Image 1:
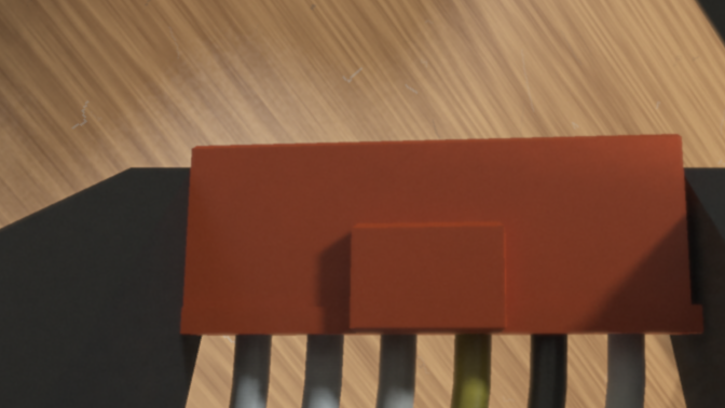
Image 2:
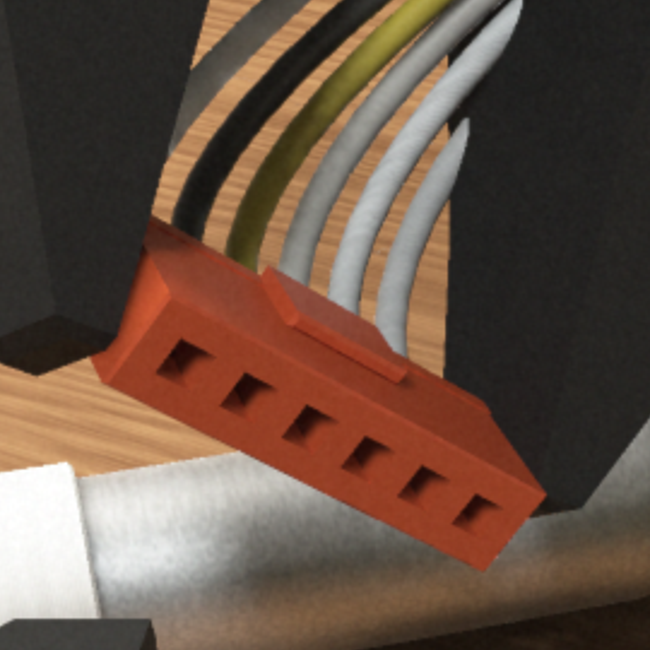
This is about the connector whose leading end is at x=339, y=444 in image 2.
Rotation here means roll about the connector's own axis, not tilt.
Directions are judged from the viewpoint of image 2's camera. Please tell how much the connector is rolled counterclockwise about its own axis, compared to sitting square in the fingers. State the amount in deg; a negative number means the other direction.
-6.7
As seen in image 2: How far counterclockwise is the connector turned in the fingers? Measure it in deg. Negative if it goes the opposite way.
-6.7
